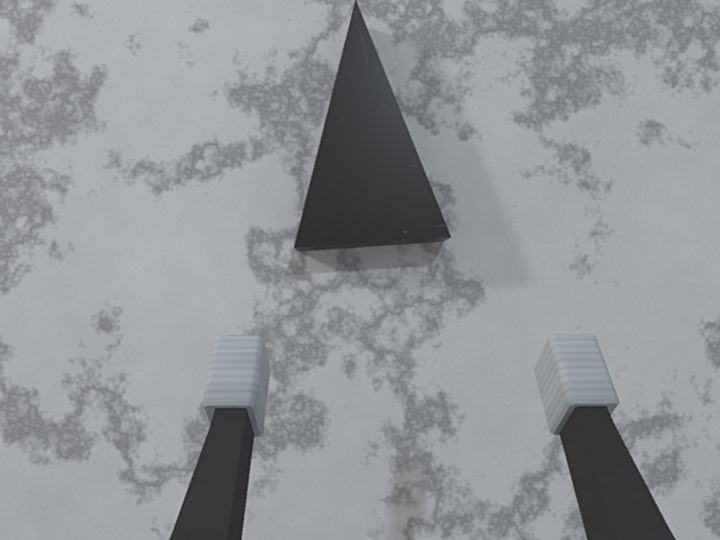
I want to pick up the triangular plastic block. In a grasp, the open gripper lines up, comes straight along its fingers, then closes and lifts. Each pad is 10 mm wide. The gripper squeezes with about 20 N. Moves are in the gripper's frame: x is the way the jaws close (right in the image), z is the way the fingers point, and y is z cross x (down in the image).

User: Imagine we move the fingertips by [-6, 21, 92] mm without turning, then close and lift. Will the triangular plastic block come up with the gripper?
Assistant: Yes.

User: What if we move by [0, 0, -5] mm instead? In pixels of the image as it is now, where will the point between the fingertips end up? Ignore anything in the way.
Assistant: [406, 376]

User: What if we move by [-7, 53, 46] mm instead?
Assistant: [361, 324]

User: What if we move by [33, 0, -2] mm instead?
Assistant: [575, 361]

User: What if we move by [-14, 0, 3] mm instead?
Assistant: [330, 339]

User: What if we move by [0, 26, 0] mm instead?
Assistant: [397, 416]

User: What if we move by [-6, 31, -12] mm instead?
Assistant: [369, 475]

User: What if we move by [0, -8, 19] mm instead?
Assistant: [400, 255]
